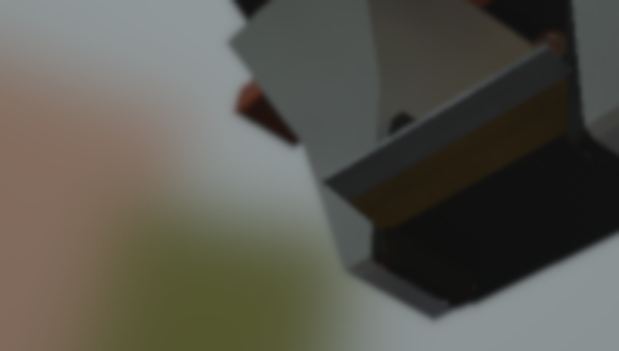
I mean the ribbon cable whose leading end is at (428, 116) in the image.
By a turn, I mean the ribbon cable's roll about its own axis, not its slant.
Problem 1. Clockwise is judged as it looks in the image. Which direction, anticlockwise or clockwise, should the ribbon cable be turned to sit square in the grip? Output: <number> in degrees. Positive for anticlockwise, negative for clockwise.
-10
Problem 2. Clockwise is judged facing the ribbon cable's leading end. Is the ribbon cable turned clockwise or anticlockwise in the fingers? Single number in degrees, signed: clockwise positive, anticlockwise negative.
-10
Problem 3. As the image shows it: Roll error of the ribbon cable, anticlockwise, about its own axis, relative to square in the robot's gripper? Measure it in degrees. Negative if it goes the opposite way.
10
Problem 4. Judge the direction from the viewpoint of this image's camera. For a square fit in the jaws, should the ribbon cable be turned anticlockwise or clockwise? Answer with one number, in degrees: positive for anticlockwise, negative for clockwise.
-10
